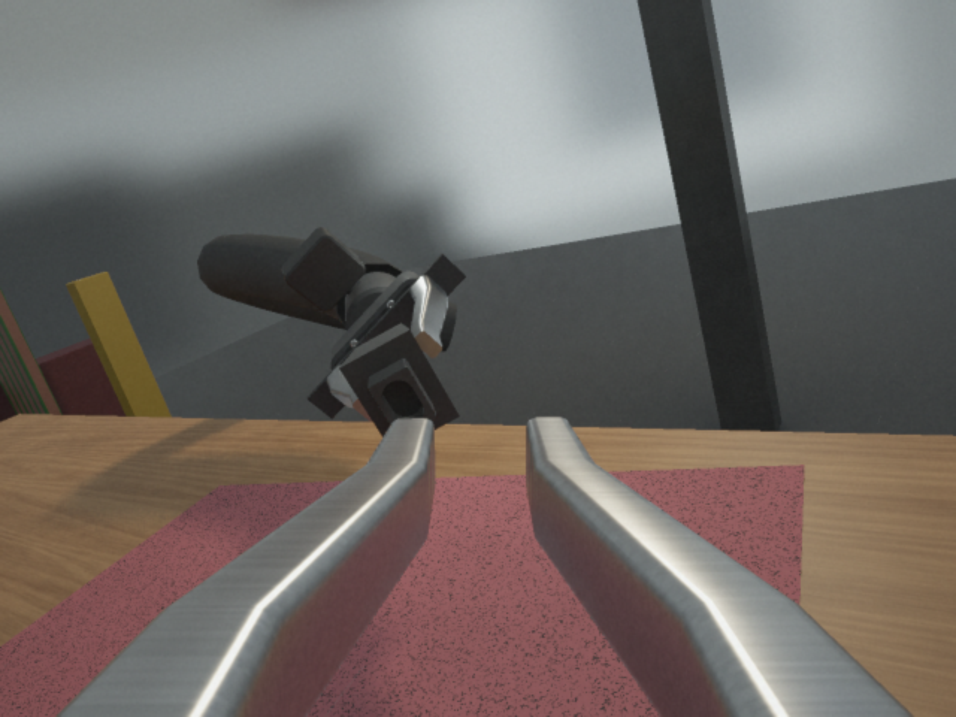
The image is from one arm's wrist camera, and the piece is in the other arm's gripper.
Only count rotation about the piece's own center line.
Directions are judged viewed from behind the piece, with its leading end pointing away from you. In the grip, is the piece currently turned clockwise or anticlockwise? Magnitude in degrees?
18 degrees anticlockwise
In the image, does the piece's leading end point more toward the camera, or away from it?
toward
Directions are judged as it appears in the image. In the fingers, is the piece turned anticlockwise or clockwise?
clockwise
